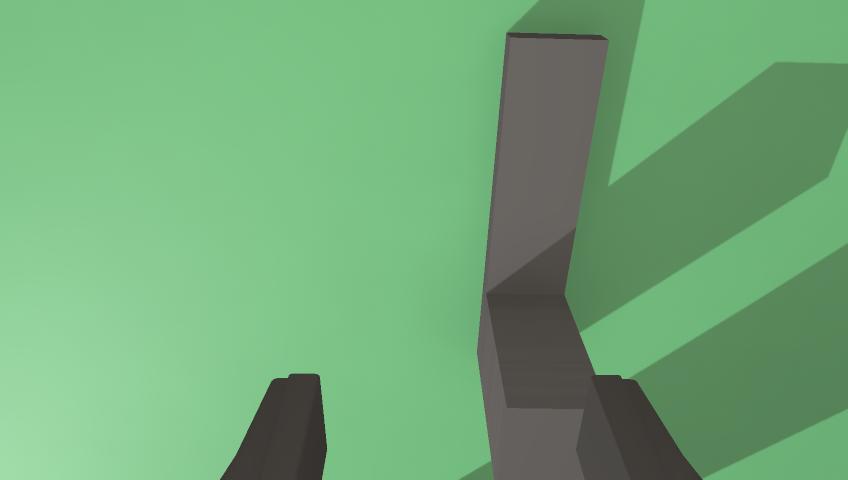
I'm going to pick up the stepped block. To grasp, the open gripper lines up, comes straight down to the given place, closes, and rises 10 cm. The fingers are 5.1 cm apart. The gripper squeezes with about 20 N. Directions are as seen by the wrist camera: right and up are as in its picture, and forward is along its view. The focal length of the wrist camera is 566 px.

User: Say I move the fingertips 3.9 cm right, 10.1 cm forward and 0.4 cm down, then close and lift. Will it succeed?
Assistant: Yes.

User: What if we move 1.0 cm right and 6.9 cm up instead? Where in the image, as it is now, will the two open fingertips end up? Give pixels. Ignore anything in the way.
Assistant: (374, 60) and (631, 63)

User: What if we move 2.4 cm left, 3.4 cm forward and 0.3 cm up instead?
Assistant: (253, 361) and (450, 362)
